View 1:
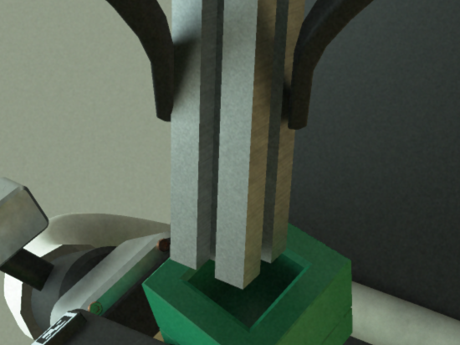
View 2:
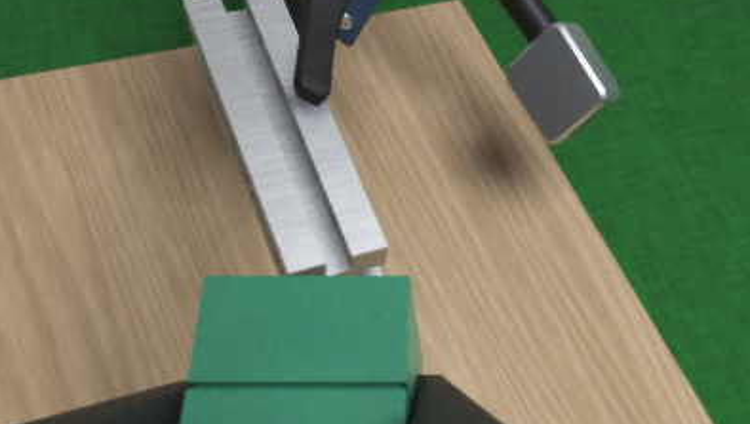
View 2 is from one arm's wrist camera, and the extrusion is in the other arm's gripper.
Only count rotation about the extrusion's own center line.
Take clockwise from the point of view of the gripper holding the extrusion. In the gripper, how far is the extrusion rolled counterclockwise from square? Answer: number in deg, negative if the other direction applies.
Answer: -28.3
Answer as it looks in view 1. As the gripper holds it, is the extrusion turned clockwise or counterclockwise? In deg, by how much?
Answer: 28.3° clockwise
